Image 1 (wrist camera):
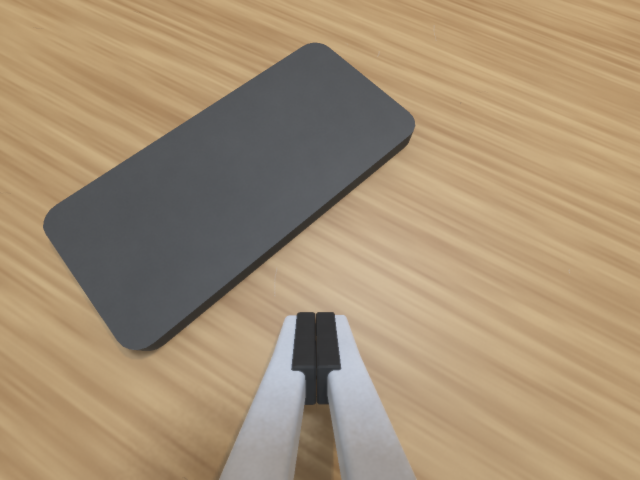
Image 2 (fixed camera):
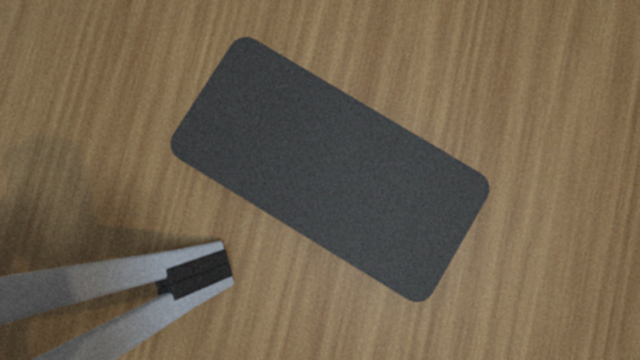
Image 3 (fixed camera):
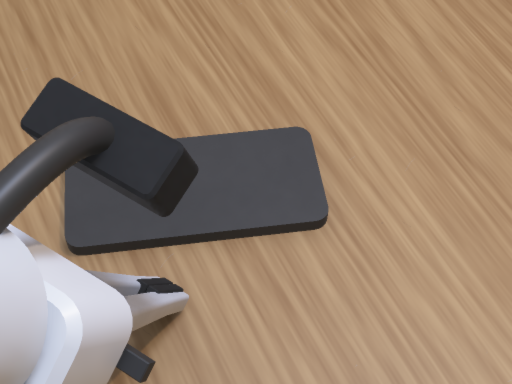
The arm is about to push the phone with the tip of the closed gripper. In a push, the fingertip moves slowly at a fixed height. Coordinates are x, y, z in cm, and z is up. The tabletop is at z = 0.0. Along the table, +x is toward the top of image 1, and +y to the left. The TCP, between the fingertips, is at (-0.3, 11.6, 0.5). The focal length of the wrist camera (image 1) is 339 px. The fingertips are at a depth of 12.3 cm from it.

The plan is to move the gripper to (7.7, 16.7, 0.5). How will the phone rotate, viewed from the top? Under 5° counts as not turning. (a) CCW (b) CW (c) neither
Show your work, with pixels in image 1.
The push goes from (315, 327) to (202, 142).
In image 1, it goes mostly up.
The center of mass is at (243, 173).
The push's line passes left of the center of mass.
Pushing up, left of the center of mass, turns it clockwise.
Answer: b

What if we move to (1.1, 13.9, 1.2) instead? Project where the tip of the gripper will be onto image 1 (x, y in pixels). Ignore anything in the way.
(252, 282)

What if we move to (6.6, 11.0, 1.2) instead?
(332, 153)
